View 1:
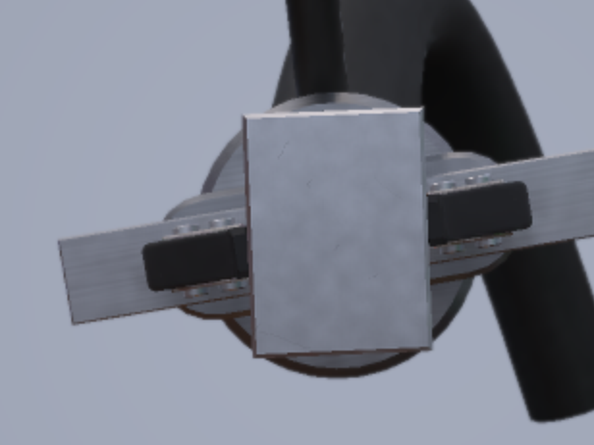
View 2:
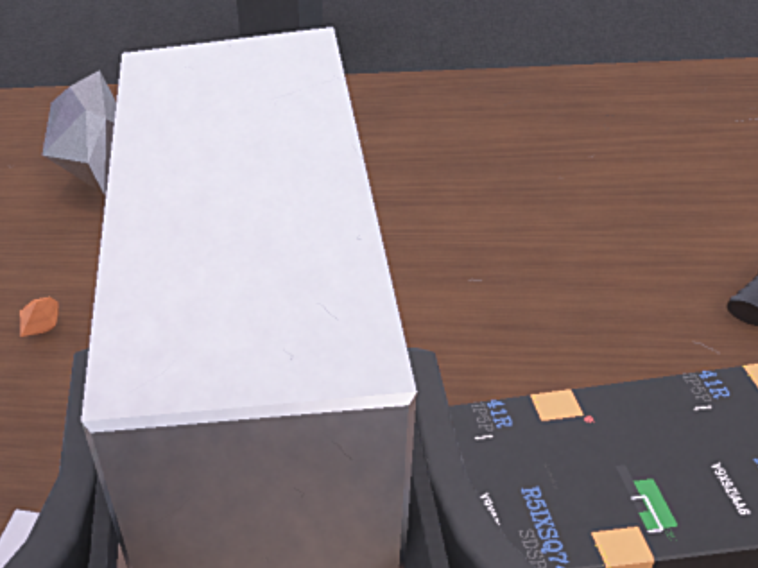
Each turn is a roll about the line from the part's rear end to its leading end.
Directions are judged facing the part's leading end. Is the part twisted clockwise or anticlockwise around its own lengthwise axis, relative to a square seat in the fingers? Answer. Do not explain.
clockwise
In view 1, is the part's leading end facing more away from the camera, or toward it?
toward
